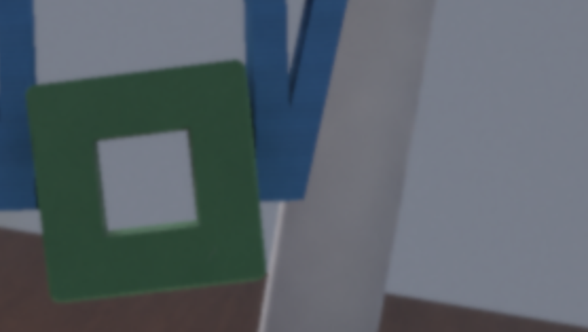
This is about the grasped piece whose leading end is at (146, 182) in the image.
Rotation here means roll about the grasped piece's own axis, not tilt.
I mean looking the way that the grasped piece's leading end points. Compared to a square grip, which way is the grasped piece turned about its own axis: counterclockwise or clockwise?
clockwise
